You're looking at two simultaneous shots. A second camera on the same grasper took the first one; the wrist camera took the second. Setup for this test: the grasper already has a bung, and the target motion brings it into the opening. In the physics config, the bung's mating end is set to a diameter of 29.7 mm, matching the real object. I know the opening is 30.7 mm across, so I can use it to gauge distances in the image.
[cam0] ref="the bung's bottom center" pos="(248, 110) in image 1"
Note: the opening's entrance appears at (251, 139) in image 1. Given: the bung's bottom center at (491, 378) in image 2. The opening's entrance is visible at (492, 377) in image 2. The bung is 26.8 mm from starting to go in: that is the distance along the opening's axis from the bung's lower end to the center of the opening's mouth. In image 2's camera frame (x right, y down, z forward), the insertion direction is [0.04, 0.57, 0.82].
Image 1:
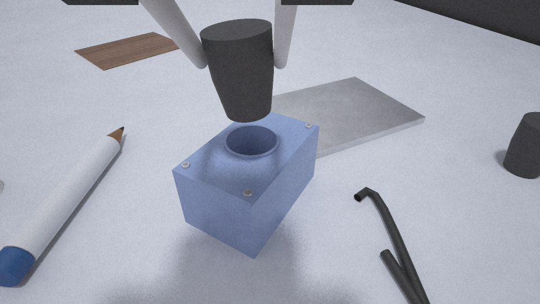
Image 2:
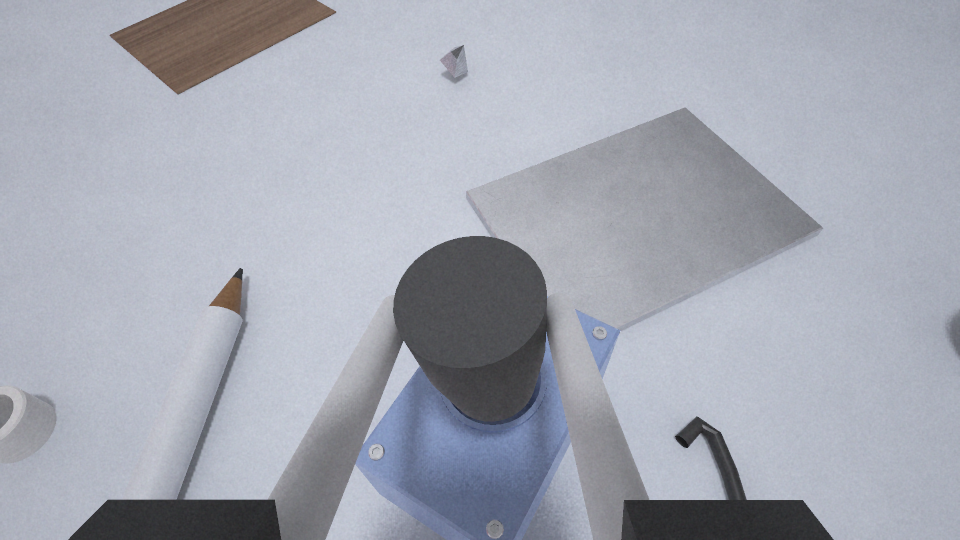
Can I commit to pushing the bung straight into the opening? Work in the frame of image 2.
Not yet. Swing the bung's top 5° right, pivoting on its bottom. Move the bung 12 mm farther from the camera. Then slide it straight in.
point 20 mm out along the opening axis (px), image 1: (250, 110)
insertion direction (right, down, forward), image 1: [0.00, 0.79, 0.61]
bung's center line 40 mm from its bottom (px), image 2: (469, 298)
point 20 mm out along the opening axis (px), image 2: (491, 349)
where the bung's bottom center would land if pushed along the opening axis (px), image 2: (493, 414)
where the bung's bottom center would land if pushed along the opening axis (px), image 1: (250, 151)

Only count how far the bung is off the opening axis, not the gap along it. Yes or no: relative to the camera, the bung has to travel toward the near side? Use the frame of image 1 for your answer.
No
